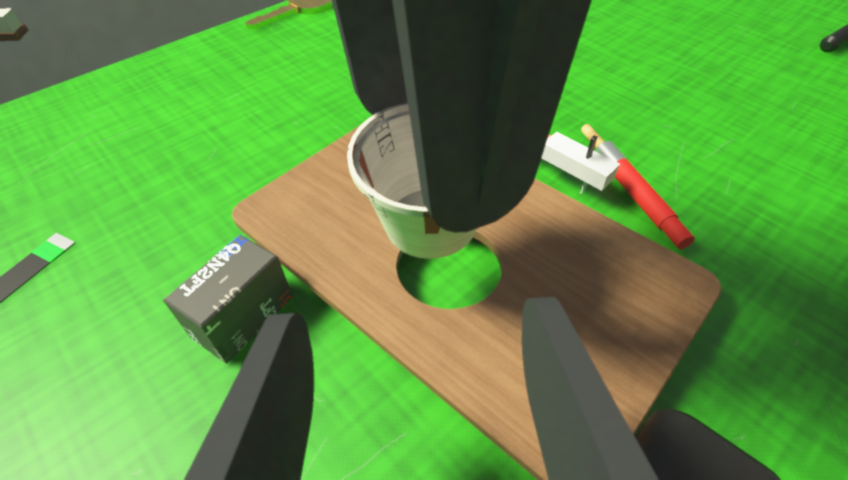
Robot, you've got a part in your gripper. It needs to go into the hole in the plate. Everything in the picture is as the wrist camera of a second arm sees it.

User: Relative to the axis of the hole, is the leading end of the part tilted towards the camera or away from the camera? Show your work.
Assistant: Leading end at (430, 222)
10 mm back along its center line: (430, 197)
If it were straight, that would be at (430, 196)
The difference has a component of 0.9 px towards the camera
At about 2.71 px/mm, that's 0.9 / 2.71 = 0.3 mm
Its upper end leans asin(0.3 / 10) = 2° that way, so its leading end points away from the camera
=> away
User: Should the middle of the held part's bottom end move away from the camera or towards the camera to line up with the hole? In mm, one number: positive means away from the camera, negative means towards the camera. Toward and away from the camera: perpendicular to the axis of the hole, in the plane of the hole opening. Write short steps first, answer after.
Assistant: Leading end at (430, 222), hole at (448, 264)
Gap along the axis ≈ 22.6 mm
Pushed straight in, it lands at (431, 271)
Its miss has a component of 7.8 px towards the camera
Scale that way ≈ 2.55 px/mm
Offset = 7.8 / 2.55 = 3.1 mm
=> 3.1
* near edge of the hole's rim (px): (448, 308)
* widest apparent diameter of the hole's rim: 106 px
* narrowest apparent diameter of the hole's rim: 83 px
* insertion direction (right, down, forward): [0.02, 0.65, 0.76]
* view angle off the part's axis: 41 deg
